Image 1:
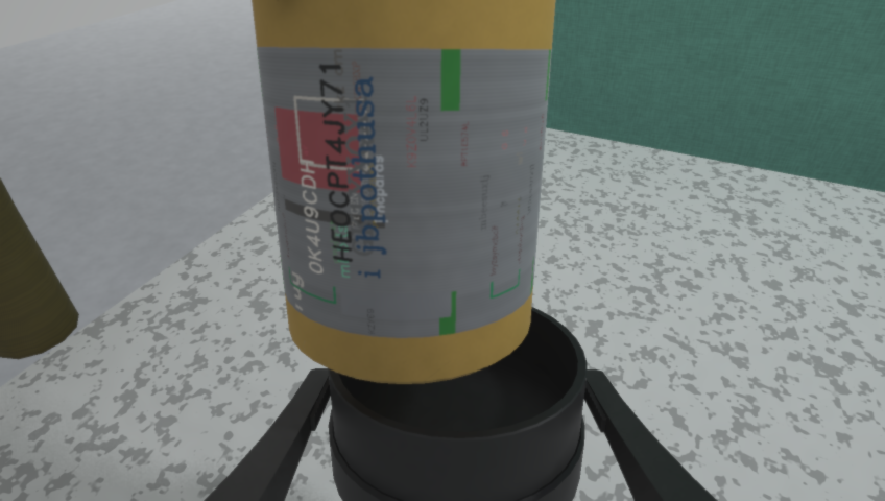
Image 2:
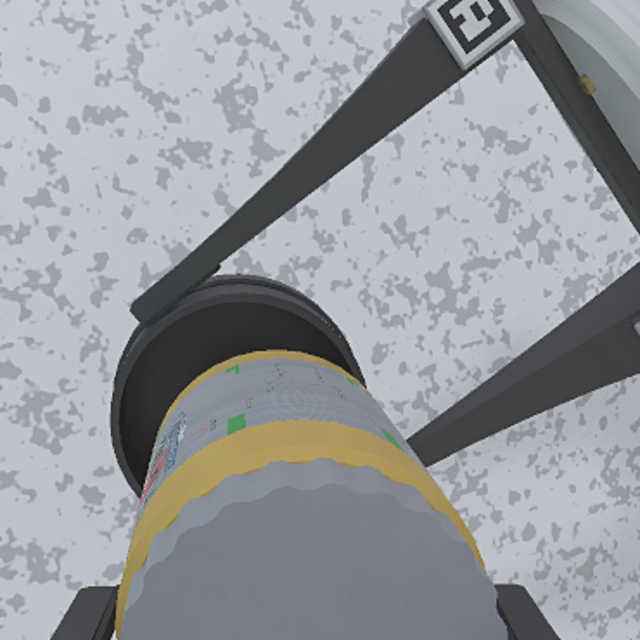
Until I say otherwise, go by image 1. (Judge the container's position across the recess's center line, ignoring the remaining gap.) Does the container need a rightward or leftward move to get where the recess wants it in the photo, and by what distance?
Rightward, 12.3 mm

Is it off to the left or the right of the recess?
left
